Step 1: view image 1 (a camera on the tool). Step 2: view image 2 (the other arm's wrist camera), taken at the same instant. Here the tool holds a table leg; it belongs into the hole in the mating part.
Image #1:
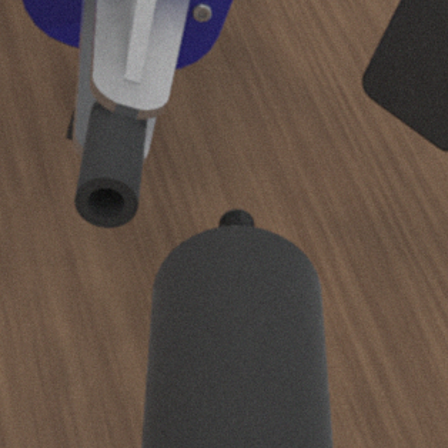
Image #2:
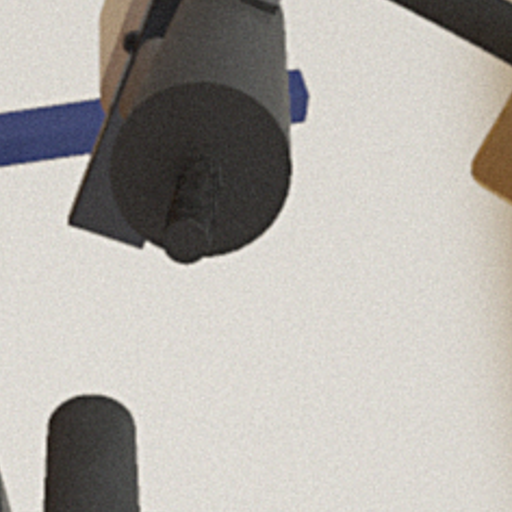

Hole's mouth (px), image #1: (106, 203)
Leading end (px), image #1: (236, 223)
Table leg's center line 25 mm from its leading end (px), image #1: (236, 309)
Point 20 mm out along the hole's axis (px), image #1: (95, 280)
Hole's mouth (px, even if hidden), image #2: (91, 429)
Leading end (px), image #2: (185, 243)
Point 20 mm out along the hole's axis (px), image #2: (91, 341)
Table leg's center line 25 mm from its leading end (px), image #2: (201, 167)
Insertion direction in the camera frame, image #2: [0.00, 0.64, -0.77]
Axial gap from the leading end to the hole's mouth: 10.5 mm
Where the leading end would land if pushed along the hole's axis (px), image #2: (191, 288)
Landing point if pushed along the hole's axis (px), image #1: (236, 185)
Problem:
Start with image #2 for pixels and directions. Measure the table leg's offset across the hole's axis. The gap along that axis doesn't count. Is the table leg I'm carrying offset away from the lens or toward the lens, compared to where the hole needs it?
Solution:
It's offset toward the lens.
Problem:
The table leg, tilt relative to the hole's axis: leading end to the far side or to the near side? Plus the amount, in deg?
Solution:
4° to the near side
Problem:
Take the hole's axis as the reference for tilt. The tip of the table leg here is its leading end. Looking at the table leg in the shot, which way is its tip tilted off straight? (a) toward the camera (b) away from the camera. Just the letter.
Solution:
a
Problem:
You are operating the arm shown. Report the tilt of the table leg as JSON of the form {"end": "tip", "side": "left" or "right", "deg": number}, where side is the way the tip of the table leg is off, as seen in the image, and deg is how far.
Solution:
{"end": "tip", "side": "left", "deg": 9}
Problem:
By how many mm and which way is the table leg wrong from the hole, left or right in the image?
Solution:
12.8 mm right
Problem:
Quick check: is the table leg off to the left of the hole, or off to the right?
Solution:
It's off to the right.
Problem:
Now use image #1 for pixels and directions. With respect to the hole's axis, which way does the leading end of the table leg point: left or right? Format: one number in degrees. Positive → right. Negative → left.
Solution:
1
